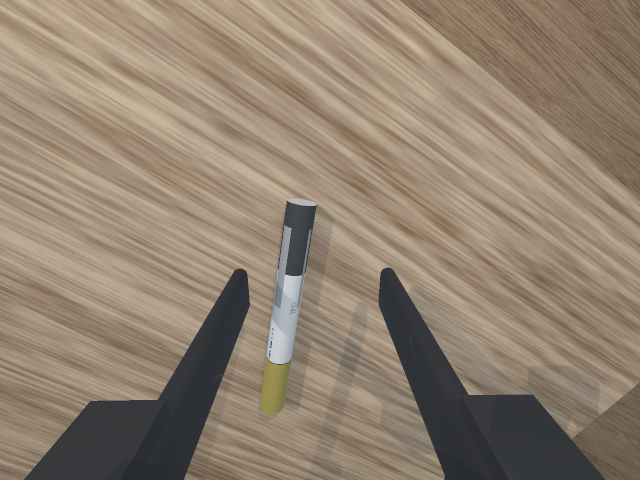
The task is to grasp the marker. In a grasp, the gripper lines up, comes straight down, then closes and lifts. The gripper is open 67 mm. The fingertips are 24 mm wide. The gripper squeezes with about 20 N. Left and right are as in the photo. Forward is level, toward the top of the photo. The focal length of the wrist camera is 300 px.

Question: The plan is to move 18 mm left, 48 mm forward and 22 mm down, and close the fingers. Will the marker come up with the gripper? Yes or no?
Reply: Yes

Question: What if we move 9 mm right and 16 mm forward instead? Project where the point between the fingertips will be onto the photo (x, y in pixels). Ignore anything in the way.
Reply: [332, 259]

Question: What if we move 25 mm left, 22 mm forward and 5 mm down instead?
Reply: [265, 244]
